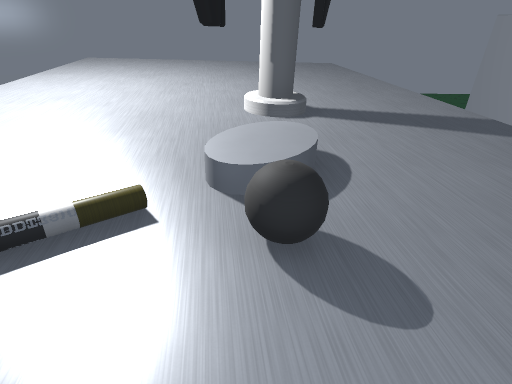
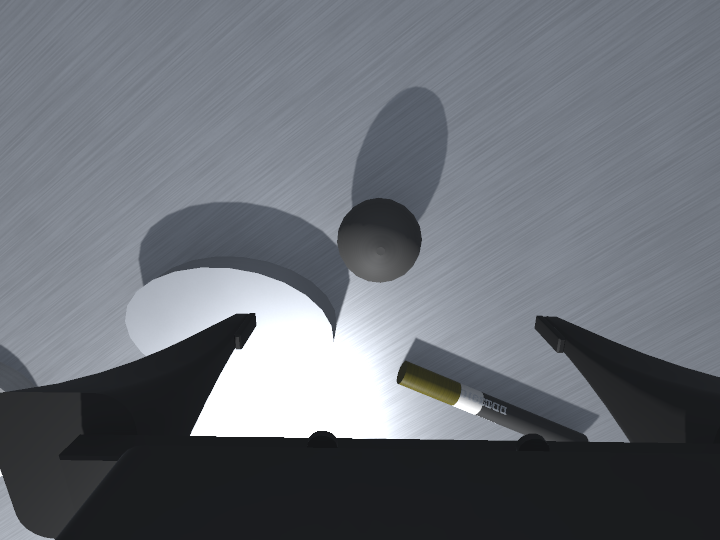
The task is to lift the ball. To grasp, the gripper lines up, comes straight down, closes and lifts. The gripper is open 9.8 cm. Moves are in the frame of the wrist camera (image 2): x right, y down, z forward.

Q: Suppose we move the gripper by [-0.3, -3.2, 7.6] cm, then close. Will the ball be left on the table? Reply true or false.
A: false

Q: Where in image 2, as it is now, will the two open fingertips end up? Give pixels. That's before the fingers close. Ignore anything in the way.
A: [288, 243] and [467, 244]
